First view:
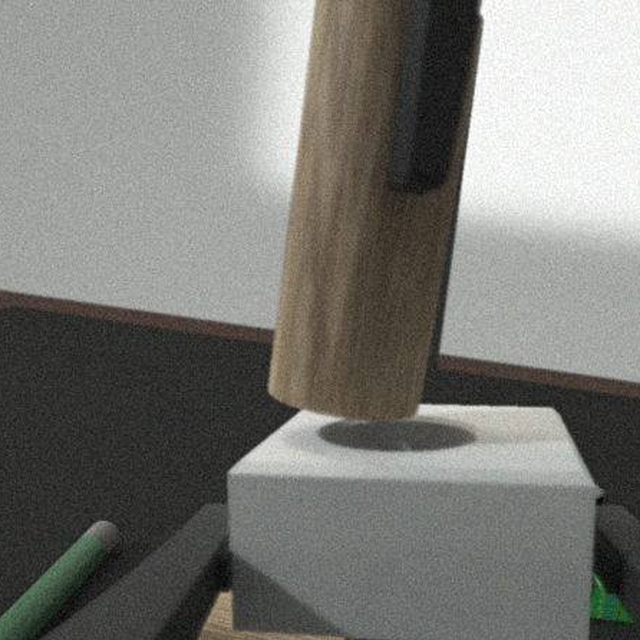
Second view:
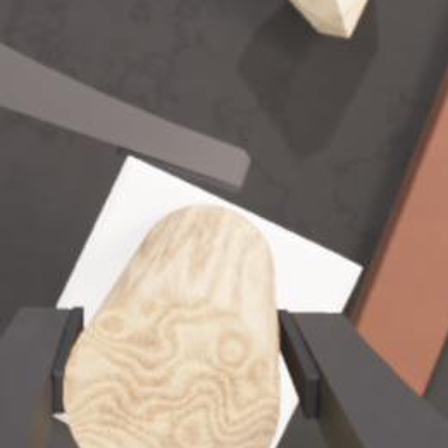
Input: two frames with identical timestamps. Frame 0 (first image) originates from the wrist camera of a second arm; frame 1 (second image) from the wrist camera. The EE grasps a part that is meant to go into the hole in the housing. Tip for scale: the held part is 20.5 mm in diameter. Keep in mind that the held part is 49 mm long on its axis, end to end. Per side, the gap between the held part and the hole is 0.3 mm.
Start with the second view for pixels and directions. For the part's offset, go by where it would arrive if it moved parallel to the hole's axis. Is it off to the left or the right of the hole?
right

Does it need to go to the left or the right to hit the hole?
left

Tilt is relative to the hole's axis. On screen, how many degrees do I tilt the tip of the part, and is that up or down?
7°, down

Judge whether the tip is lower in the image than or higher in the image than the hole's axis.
Higher

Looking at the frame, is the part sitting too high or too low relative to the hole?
Too high
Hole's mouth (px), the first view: [400, 431]
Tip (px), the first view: [344, 397]
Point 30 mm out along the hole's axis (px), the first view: [400, 206]
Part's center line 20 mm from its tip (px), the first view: [365, 249]
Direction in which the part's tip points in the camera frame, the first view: [-0.15, 0.96, 0.23]
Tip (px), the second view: [205, 271]
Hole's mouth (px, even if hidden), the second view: [187, 315]
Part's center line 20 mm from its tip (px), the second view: [194, 310]
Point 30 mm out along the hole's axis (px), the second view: [194, 358]
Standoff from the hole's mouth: 4.7 mm
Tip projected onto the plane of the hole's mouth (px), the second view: [203, 268]
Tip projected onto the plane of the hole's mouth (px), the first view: [344, 431]
